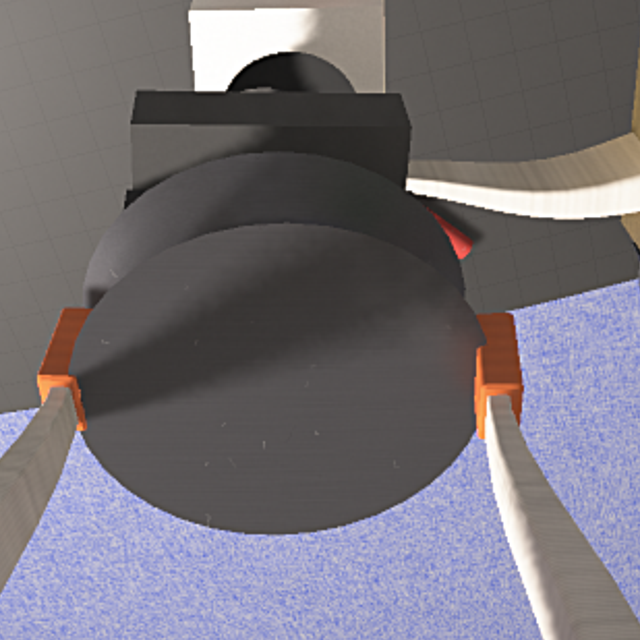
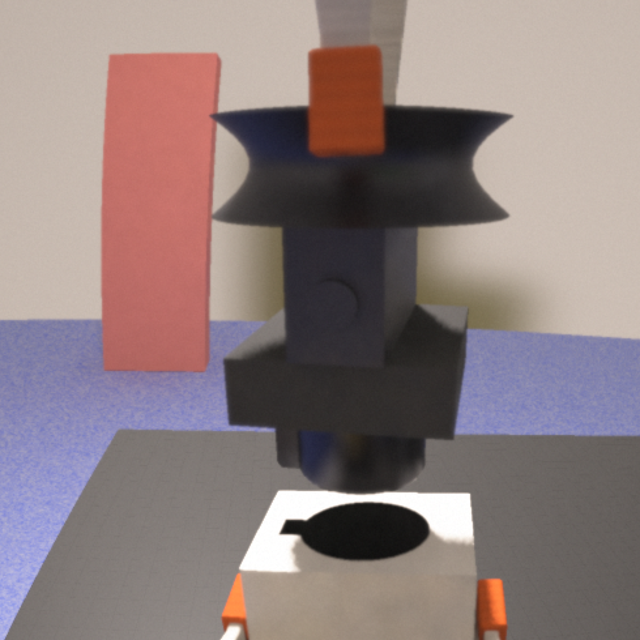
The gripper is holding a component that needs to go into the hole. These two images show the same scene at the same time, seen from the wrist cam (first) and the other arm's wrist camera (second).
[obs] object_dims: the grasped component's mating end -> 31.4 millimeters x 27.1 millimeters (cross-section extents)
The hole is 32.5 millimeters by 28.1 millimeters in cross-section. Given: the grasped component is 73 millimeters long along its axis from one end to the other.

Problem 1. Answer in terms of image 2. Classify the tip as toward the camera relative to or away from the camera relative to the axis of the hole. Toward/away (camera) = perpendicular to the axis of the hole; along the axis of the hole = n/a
Away
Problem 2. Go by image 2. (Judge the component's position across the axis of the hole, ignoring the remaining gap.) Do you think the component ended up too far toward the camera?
No
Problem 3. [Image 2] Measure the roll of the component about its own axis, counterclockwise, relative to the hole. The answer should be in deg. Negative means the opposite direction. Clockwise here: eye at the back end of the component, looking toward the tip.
-4.6
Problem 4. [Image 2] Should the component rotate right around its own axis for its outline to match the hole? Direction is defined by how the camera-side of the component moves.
Yes
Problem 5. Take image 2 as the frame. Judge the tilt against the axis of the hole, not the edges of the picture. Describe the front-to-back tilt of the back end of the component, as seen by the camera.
Leaning toward the camera
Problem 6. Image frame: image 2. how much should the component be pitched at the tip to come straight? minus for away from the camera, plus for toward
+4.5°
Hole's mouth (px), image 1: (290, 114)
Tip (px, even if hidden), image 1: (263, 148)
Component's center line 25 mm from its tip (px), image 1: (267, 216)
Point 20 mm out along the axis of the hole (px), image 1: (287, 164)
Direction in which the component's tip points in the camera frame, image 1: [-0.12, -0.39, 0.91]
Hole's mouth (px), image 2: (365, 528)
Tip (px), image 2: (362, 466)
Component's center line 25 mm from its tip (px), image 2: (360, 355)
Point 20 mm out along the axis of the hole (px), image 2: (362, 441)
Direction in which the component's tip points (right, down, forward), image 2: [-0.02, 0.92, 0.39]
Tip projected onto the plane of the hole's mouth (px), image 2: (363, 518)
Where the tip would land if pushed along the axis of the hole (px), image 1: (266, 118)
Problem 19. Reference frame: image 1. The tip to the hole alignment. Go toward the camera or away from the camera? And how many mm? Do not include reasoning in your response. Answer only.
Toward, 1.3 mm
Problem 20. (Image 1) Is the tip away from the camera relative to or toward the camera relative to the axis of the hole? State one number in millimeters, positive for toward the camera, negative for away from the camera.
-1.3
